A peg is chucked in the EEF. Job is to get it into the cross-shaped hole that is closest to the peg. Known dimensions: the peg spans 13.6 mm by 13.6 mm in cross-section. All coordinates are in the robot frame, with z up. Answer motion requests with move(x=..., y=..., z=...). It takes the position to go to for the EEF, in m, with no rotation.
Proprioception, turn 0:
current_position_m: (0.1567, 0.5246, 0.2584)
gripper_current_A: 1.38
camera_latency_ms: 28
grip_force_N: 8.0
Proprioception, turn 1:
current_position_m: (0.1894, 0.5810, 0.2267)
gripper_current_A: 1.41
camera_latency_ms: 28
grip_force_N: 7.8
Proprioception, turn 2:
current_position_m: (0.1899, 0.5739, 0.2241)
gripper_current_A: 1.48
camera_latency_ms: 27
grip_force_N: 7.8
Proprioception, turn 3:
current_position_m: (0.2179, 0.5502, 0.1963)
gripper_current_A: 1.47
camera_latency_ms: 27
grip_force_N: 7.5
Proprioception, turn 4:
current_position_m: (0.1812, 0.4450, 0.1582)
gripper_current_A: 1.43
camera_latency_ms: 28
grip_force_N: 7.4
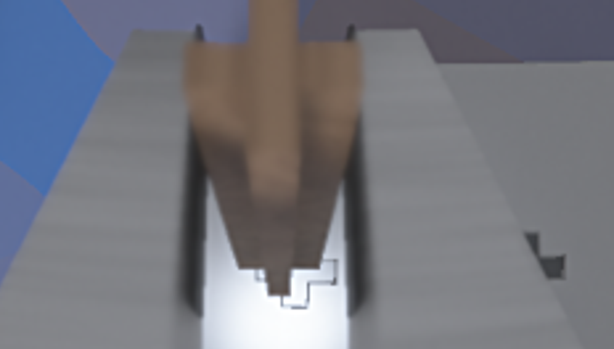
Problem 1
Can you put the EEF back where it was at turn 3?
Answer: move(x=0.2179, y=0.5502, z=0.1963)
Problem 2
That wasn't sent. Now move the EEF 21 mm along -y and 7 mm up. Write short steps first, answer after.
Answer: Now at (0.1812, 0.4450, 0.1582)
Move by (0.0000, -0.0210, 0.0070)
x: 0.1812 + 0.0000 = 0.1812
y: 0.4450 - 0.0210 = 0.4240
z: 0.1582 + 0.0070 = 0.1652
Final answer: move(x=0.1812, y=0.4240, z=0.1652)
